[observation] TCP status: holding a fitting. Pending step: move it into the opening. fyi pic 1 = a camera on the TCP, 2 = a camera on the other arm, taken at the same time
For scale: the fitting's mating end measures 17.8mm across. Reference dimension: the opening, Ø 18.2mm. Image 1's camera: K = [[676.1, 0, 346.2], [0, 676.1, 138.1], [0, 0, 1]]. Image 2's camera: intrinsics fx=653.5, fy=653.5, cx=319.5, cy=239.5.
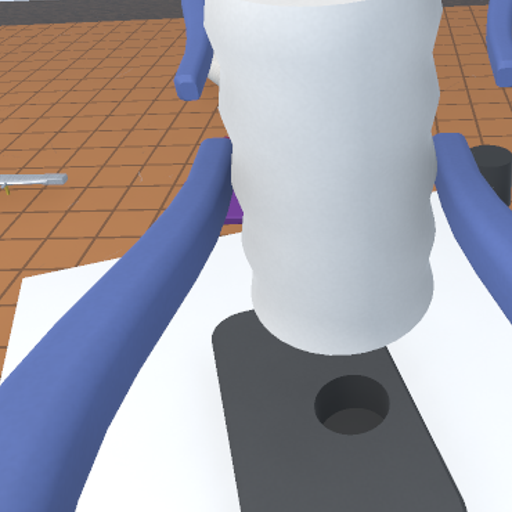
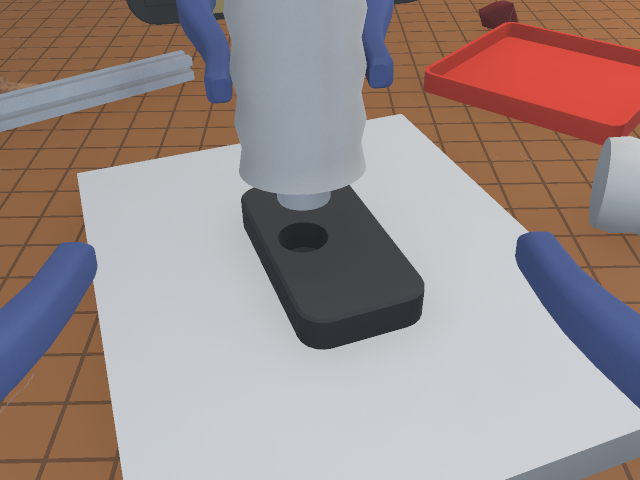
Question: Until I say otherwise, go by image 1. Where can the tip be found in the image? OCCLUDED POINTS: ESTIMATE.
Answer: (344, 317)
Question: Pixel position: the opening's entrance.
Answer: (352, 403)
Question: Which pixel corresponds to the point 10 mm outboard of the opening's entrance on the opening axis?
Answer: (349, 372)
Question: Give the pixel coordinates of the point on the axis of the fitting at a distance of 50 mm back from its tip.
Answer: (332, 139)
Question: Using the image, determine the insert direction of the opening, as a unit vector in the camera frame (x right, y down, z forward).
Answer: [0.06, 0.90, 0.44]
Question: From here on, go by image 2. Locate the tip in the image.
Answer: (304, 198)
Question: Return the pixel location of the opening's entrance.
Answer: (303, 236)
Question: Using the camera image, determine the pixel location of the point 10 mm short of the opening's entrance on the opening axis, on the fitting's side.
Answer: (302, 214)
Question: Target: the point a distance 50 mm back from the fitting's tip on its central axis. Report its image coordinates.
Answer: (297, 47)
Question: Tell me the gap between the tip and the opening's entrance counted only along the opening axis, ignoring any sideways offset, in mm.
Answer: 20.8 mm
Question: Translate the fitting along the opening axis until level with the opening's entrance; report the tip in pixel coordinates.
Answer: (305, 248)
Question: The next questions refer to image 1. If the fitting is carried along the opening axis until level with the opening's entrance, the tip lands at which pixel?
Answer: (349, 382)
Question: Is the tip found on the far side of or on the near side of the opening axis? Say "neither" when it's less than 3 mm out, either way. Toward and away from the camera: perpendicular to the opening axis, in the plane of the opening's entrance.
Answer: Far side
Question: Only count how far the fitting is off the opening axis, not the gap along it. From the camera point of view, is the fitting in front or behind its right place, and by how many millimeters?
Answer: Behind, 6.7 mm
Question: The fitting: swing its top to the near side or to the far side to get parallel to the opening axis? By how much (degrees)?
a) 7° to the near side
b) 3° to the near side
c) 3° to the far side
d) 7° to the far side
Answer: d
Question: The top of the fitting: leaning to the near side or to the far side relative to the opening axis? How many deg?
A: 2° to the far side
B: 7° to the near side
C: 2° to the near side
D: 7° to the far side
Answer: B
